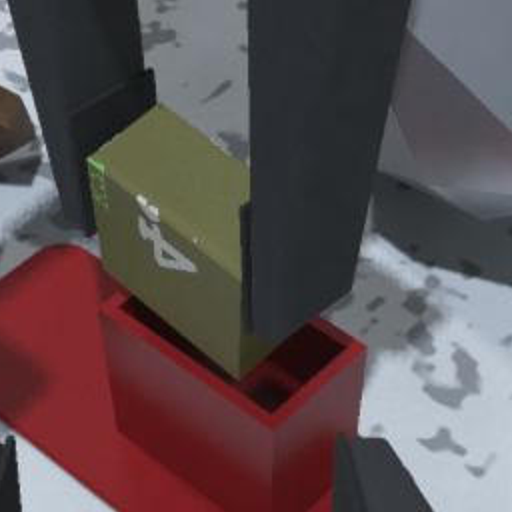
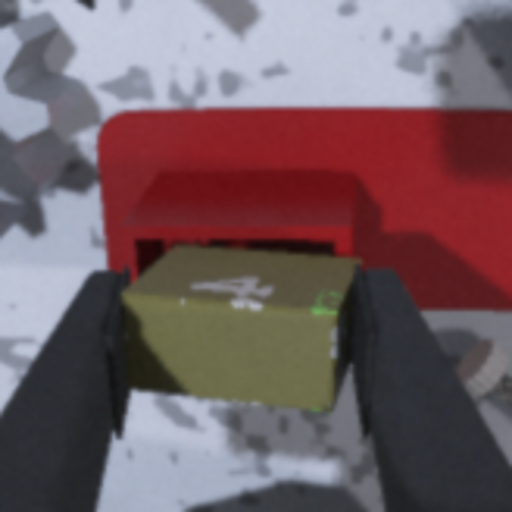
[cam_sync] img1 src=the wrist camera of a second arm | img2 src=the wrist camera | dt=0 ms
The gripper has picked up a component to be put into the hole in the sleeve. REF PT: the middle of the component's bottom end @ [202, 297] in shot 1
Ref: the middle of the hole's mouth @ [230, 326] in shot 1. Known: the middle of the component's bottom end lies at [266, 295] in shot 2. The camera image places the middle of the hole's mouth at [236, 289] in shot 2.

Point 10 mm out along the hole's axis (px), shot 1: [229, 283]
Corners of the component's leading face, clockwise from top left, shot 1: [107, 270], [168, 220], [299, 324], [238, 378]
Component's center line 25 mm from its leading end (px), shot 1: [199, 195]
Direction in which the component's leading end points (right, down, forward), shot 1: [0.02, 0.41, 0.91]
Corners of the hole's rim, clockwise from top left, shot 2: [134, 239], [336, 239], [336, 340], [142, 336]
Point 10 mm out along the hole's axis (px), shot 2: [228, 314]
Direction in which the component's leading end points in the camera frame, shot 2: [0.22, -0.34, 0.91]
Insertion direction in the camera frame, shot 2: [0.11, -0.43, 0.90]
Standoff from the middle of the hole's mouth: 3.5 mm
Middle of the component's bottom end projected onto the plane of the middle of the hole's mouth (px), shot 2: [268, 287]
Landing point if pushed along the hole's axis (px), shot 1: [202, 311]
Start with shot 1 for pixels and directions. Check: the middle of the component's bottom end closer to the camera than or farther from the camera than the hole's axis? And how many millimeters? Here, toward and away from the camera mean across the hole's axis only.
Farther, 3.6 mm
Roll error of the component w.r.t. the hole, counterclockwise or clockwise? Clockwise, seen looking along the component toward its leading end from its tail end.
Clockwise
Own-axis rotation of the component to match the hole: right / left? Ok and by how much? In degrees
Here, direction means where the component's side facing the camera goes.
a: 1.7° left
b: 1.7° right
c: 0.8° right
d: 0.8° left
b
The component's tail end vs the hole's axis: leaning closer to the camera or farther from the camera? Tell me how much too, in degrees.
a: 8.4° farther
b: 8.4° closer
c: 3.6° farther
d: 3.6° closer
b
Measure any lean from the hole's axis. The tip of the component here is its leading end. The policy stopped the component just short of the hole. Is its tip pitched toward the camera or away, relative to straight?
Its tip is pitched away from the camera.
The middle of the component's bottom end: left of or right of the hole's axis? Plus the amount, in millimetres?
Left, 4.4 mm
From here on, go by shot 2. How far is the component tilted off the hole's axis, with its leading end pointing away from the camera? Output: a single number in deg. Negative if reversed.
3.1
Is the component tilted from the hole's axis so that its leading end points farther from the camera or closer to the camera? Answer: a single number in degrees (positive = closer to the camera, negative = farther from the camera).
-3.1
